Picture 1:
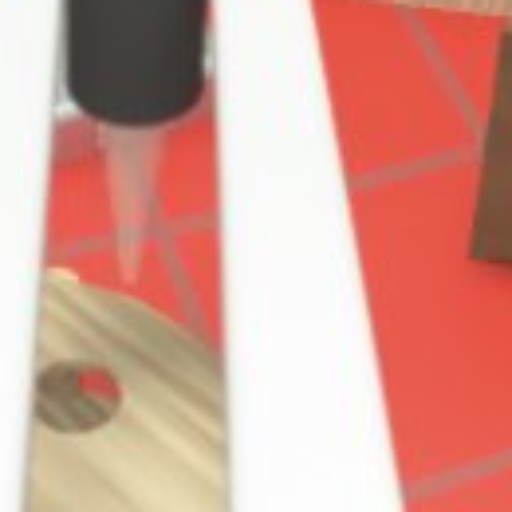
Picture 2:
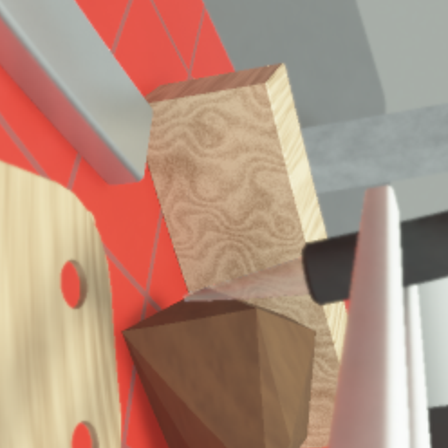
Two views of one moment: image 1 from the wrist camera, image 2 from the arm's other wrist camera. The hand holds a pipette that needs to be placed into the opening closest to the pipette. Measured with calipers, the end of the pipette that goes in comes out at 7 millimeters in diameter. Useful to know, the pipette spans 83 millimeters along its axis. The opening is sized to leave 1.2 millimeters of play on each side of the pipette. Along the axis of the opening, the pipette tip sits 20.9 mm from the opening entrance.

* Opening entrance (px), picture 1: (74, 396)
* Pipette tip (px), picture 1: (129, 277)
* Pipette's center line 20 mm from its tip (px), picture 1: (134, 119)
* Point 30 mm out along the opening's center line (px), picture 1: (70, 221)
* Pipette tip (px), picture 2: (184, 297)
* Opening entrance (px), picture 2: (74, 284)
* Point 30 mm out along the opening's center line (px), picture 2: (221, 273)
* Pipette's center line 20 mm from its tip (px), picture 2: (291, 278)
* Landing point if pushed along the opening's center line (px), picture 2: (86, 303)
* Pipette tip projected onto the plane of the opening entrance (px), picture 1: (127, 393)
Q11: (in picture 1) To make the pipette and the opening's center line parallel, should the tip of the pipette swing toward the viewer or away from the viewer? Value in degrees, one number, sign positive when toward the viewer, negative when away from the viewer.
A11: -7
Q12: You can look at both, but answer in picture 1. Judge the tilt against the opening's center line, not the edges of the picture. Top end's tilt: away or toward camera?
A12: away
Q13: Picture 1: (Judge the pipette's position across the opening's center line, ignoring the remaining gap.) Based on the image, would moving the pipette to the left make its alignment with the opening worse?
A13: No
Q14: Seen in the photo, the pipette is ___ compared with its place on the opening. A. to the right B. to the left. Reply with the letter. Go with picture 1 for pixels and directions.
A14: A
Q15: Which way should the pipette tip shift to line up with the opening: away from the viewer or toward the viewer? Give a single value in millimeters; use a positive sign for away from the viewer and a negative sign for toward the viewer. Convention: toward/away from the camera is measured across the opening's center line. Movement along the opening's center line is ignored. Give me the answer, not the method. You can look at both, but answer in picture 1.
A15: -0.3
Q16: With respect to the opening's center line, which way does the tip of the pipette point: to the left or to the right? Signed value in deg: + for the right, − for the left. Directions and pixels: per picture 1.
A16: -1
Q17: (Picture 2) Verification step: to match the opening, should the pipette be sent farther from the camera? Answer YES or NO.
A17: NO
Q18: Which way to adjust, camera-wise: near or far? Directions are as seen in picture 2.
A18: Near.
